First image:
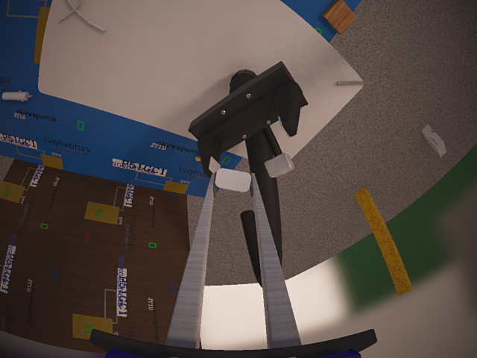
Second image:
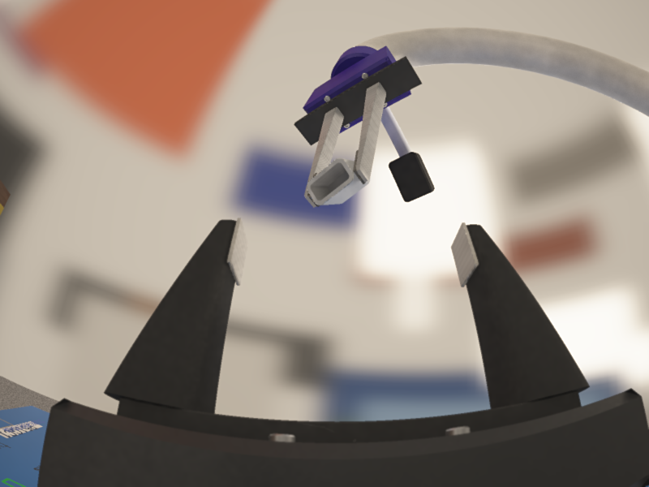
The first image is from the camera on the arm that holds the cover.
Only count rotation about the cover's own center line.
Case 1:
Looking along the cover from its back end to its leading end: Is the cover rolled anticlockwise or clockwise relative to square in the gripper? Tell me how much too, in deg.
Clockwise, 10.4 degrees
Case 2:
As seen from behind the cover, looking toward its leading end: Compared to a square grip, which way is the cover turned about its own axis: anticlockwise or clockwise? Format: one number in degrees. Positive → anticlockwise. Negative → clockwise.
-10.4
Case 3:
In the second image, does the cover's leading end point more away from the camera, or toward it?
Toward
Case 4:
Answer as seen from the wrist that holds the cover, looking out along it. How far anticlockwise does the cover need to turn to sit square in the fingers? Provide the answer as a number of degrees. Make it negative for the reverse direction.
10.4
